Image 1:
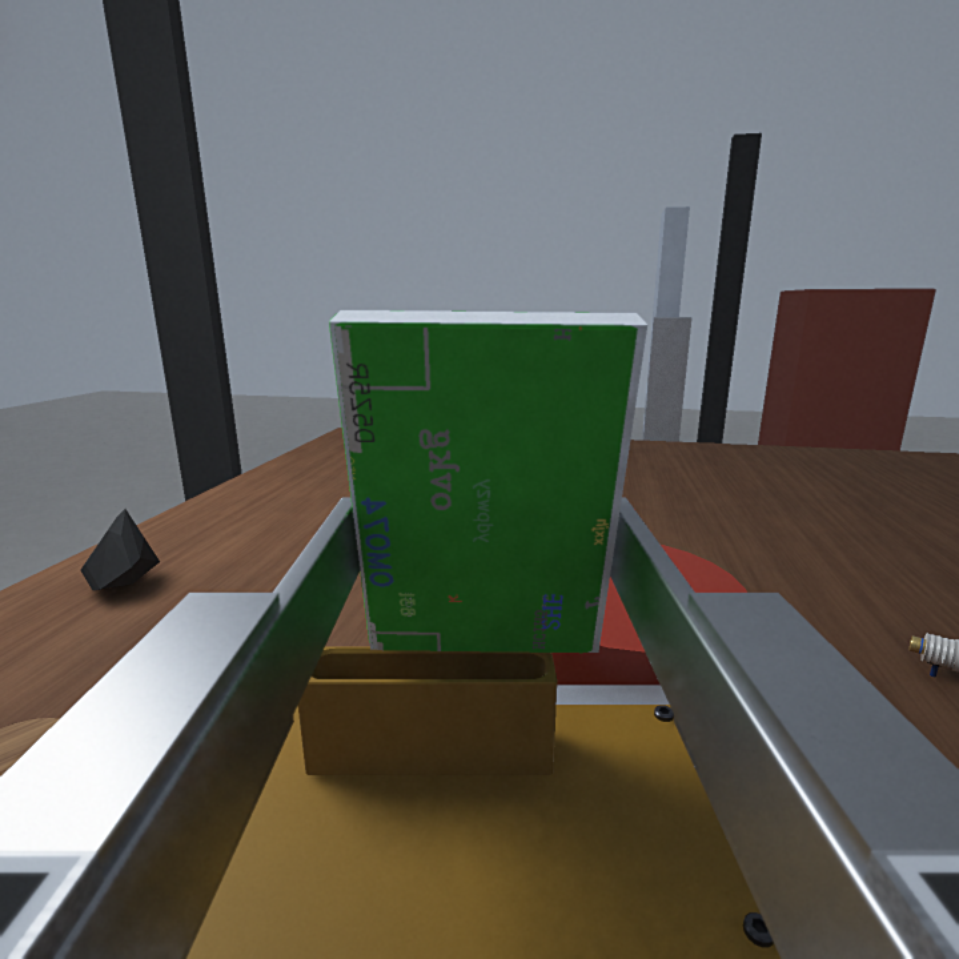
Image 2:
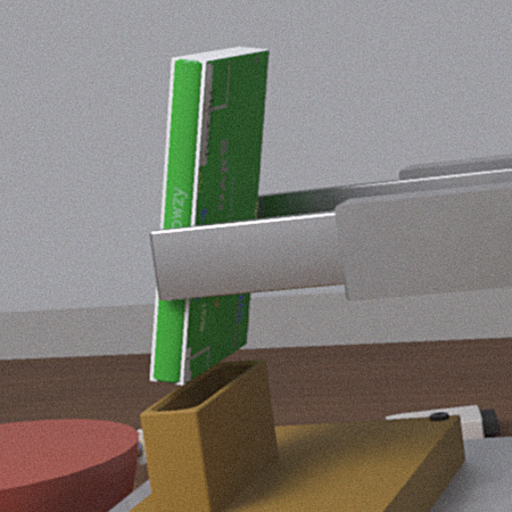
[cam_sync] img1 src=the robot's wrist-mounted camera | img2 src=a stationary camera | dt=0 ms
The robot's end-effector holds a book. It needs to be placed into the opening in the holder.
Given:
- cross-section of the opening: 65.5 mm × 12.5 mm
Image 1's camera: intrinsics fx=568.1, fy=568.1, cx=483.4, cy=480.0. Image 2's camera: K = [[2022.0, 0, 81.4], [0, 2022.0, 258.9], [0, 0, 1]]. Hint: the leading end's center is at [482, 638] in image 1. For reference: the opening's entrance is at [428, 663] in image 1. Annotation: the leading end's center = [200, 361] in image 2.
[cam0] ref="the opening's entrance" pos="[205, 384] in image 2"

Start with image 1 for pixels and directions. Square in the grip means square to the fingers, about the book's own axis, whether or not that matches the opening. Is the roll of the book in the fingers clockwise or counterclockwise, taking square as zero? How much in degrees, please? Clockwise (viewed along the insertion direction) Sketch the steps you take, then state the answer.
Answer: Across its leading end, its midline runs from [371, 636] to [594, 639]
Square in the fingers, that would run from [371, 637] to [593, 638]
So it's rolled about 1° clockwise
So: 1° clockwise

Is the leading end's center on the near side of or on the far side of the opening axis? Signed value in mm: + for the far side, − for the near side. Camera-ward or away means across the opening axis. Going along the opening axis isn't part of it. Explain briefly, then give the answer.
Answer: Image 1: leading end at [482, 638], opening at [428, 663]
Image 2: leading end at [200, 361], opening at [205, 384]
Let g be the gap along the axis, d the offset away from image 1's camera, and s the offset to the right in image 1
s ≈ 15.4 mm
In image 1 it looks 5.9 mm out along the axis: 0.82 g + 0.57 d - 0.03 s = 5.9
In image 2 it looks -0.6 mm across the axis (right is positive): -0.96 d + 0.27 s = -0.6
Solving: g = 4.3 mm, d = 5.0 mm
So: +5.0

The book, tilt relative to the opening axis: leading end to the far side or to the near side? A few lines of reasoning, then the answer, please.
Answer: If it were straight, the book would be seen about 57° from end-on
It's seen about 45° from end-on
Its tail end leans 57 - 45 = 12° to the near side, so its leading end points to the far side
So: Far side

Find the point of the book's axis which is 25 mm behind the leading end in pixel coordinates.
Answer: [483, 569]

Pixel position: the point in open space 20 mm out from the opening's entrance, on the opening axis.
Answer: [426, 599]

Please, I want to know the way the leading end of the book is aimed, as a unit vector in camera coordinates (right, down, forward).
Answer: [-0.01, 0.87, 0.49]

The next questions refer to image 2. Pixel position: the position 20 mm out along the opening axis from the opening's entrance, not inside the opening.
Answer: [196, 316]

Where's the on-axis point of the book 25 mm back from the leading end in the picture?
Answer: [206, 278]

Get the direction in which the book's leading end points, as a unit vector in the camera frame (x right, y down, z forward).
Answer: [-0.06, 0.98, 0.18]

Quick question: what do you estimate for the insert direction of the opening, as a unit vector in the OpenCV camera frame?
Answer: [0.14, 0.98, 0.11]

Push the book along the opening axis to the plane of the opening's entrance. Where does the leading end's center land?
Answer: [202, 375]

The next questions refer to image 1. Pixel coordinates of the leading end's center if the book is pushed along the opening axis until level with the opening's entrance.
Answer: [482, 651]
